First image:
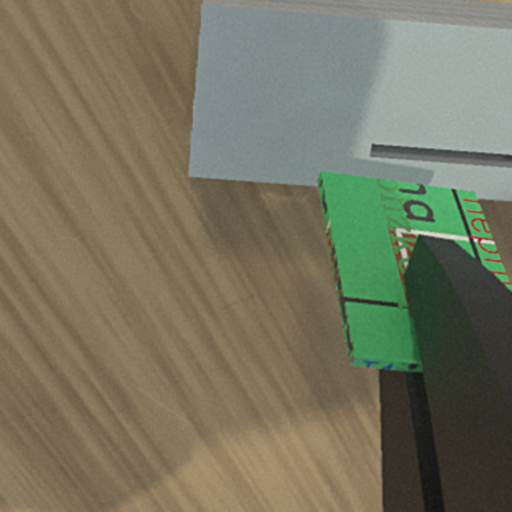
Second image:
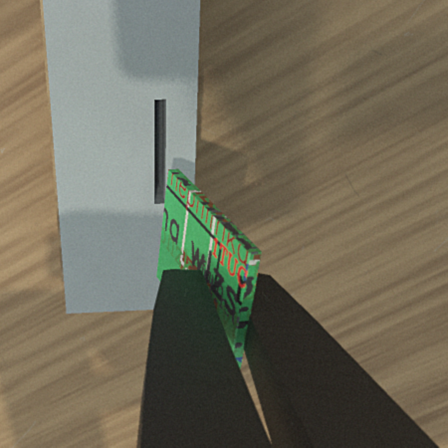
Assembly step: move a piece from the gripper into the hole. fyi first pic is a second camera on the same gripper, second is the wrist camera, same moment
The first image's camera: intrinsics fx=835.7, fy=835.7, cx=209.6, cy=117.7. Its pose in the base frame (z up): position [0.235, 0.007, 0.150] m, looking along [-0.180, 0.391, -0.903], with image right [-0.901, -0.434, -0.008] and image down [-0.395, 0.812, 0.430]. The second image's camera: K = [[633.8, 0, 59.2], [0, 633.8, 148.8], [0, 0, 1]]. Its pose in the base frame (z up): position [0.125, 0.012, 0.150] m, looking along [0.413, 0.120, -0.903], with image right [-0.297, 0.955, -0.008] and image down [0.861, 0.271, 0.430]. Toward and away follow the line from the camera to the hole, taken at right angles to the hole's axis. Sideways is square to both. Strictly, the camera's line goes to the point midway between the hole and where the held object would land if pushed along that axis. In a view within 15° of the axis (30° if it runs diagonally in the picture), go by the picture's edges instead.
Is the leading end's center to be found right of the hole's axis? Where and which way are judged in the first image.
No
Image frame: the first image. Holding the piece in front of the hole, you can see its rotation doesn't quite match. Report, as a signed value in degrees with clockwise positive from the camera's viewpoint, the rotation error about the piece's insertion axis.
+7 degrees
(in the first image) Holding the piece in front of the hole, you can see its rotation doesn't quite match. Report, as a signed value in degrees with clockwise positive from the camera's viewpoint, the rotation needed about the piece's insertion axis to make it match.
-7 degrees
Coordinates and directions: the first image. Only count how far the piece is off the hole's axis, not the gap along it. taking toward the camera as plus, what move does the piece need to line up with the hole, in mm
-5 mm
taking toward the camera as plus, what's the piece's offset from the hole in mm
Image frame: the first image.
+5 mm
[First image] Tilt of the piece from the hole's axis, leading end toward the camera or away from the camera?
Toward
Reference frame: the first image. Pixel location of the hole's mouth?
(445, 156)
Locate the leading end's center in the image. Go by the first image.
(396, 185)
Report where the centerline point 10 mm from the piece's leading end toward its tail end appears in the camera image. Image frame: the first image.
(410, 235)
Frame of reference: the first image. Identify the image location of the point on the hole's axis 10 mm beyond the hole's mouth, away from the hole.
(461, 187)
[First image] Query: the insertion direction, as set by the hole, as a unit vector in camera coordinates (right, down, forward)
[0.01, -0.43, 0.90]
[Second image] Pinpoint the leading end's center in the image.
(166, 223)
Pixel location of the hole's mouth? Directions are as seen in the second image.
(160, 153)
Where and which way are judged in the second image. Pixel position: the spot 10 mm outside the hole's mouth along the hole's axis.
(167, 176)
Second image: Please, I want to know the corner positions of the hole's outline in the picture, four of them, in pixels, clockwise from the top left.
(154, 99), (166, 99), (165, 203), (154, 204)
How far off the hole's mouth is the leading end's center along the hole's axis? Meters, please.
0.011 m
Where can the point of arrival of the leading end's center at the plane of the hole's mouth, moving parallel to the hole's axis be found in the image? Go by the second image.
(159, 196)
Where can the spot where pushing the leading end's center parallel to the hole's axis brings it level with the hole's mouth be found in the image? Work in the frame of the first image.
(382, 150)
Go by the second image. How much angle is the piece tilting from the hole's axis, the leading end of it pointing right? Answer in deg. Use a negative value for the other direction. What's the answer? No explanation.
-14
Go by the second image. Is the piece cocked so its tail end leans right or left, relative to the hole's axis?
Right
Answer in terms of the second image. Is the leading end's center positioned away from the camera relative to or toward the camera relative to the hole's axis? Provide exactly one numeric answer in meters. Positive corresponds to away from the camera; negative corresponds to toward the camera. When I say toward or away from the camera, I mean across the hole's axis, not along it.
0.010
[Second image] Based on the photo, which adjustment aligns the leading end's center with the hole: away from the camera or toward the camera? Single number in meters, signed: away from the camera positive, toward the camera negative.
-0.010
